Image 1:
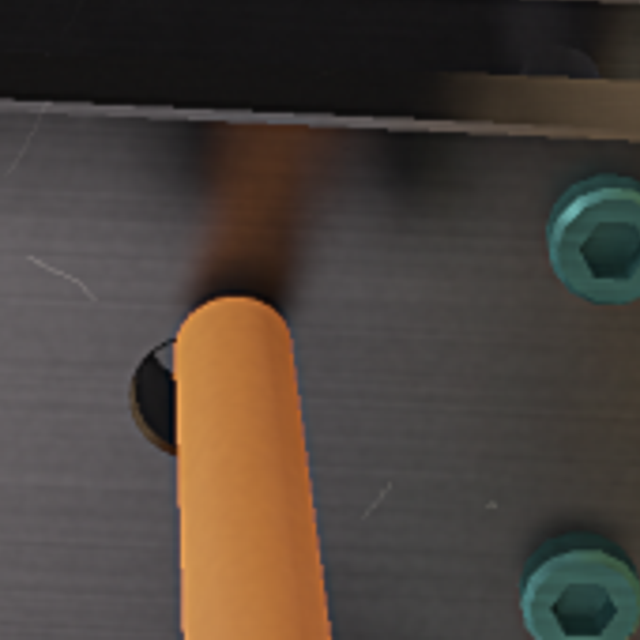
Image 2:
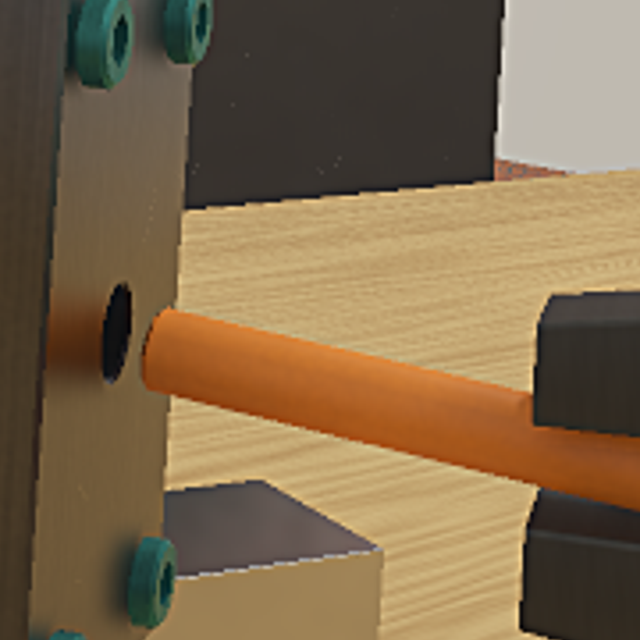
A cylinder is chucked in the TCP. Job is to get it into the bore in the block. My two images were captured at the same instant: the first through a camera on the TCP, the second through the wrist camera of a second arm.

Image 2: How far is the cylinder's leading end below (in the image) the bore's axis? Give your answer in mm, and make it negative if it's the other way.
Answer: 1
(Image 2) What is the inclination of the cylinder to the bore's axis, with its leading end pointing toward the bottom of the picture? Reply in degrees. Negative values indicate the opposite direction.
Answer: -6.4
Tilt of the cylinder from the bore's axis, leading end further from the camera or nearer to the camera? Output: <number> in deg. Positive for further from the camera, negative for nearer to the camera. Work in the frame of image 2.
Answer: 2.8
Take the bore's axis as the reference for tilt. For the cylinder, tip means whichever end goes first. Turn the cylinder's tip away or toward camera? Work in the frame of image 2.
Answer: toward
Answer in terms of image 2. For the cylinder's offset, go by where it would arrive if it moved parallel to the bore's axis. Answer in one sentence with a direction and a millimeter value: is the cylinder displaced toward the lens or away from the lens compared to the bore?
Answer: It is displaced 4 mm away from the lens.
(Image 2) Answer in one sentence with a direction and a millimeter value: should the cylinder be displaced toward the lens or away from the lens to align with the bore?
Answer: It should be displaced 4 mm toward the lens.
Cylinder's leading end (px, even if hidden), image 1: (232, 343)
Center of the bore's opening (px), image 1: (197, 398)
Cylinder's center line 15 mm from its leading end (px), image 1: (249, 546)
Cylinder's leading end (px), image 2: (153, 347)
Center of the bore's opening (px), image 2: (117, 332)
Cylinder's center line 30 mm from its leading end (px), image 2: (564, 446)
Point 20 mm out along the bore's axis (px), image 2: (399, 364)
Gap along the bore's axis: 2 mm
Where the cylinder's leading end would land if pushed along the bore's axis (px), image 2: (132, 345)
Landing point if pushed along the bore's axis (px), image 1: (234, 327)
